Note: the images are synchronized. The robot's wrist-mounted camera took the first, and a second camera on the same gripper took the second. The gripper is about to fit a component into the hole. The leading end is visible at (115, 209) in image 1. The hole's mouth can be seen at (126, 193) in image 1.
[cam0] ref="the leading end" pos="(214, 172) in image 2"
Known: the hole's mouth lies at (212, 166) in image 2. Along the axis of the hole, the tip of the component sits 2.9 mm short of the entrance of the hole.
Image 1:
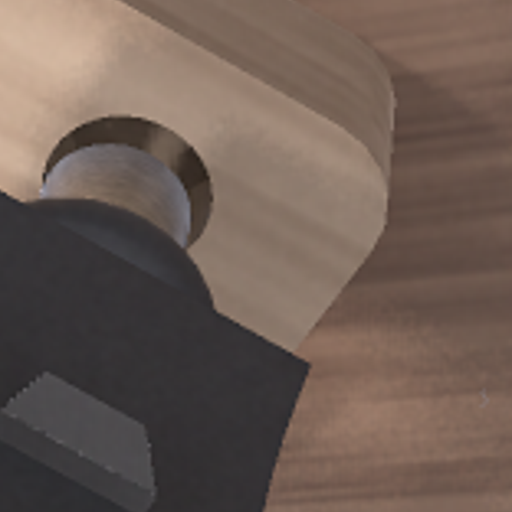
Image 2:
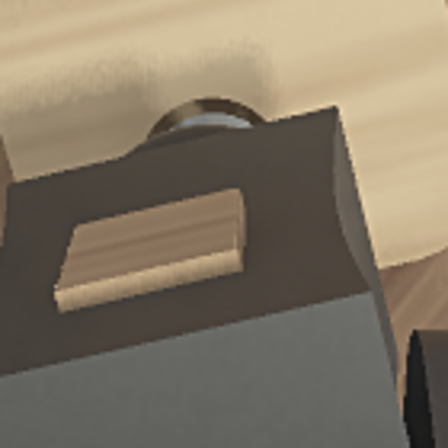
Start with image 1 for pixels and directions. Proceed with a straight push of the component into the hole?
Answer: Yes. It's lined up and straight, so guide it straight in.
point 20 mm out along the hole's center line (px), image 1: (85, 314)
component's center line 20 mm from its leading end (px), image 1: (72, 334)
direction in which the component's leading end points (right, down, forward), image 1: [0.22, -0.50, 0.84]
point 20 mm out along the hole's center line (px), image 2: (205, 236)
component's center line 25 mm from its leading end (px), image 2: (207, 266)
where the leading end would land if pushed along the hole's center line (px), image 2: (215, 163)
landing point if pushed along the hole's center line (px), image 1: (121, 193)
